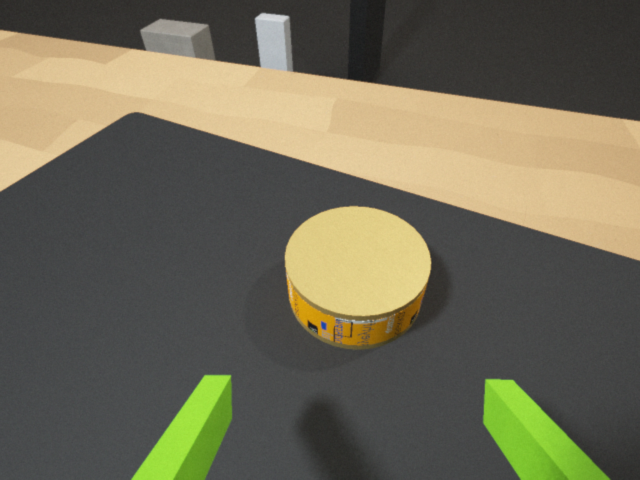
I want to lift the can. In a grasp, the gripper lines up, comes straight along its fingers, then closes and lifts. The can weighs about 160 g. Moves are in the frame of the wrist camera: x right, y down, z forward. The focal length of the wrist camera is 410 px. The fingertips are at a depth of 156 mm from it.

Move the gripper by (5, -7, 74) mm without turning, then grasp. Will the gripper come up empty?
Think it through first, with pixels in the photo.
Open fingertips: (268, 335) and (439, 337)
Their height above the table: 11 mm
Way in: clear.
The fingers overlap it by 10 mm from their tips.
They meet a corner or a slope.
That's too steep for friction to hold.
Answer: Yes.

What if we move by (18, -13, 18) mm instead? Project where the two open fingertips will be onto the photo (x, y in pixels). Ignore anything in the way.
(282, 351) and (509, 354)

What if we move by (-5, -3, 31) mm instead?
(235, 365) and (446, 368)

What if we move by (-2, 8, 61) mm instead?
(253, 368) and (434, 371)
